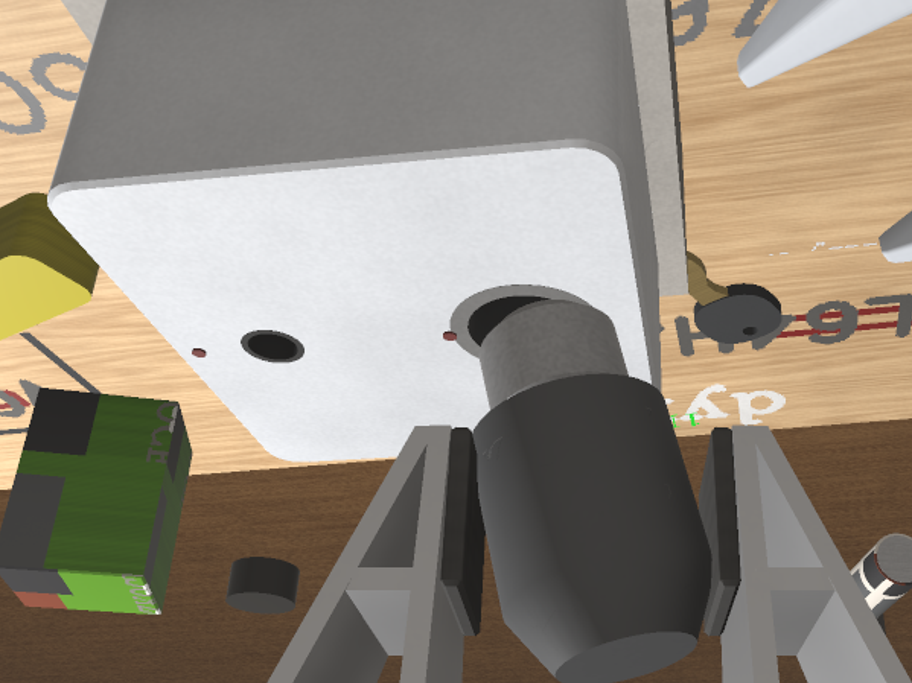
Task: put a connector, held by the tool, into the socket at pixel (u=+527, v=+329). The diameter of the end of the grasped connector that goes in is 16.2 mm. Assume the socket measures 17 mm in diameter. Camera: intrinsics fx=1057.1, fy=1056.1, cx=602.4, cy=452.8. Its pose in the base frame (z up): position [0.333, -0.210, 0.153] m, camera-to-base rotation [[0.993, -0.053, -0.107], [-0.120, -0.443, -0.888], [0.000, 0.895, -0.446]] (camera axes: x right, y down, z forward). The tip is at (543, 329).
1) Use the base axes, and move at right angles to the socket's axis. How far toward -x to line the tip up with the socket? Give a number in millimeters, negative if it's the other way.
6.4
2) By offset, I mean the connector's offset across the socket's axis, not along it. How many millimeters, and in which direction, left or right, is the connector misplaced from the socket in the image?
2.1 mm, right
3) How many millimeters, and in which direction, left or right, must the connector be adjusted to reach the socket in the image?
2.1 mm, left
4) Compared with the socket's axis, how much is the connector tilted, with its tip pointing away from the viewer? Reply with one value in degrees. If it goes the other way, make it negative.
2
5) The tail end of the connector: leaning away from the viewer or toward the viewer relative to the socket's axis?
toward
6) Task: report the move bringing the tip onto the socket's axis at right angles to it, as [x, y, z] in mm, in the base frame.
[-6.4, -21.4, 0.0]
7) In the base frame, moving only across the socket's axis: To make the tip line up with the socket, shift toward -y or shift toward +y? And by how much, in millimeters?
-y, 21.4 mm
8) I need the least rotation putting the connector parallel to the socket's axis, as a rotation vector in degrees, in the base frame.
[0, -13, 0]
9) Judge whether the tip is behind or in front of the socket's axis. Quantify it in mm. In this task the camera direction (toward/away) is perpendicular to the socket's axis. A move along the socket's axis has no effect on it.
in front, 22.3 mm
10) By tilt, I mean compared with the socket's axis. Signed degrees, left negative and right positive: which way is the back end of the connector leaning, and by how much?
+13°
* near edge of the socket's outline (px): (528, 295)
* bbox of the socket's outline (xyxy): [468, 295, 587, 360]
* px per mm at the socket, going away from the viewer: 3.9
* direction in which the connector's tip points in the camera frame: [-0.23, -0.86, 0.45]
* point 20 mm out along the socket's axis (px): (522, 455)
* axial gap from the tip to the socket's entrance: 14.3 mm
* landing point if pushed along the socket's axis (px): (546, 231)
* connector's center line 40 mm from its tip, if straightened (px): (533, 664)
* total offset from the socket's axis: 22.4 mm
